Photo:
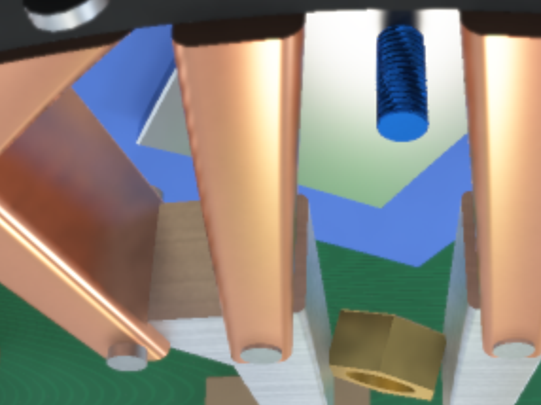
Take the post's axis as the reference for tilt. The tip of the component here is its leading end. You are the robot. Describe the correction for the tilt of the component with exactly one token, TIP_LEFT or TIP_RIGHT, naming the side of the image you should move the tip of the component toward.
TIP_LEFT
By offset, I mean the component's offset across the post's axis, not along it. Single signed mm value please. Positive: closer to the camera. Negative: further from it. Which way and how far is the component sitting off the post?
11
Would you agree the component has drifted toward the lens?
Yes
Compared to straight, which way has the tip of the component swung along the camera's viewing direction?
Toward the camera
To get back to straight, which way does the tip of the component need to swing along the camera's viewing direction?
Away from the camera
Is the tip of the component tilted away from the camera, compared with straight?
No
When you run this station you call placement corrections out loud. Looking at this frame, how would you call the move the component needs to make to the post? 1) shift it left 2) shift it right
2
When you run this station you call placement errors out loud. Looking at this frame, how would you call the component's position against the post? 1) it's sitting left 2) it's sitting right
1
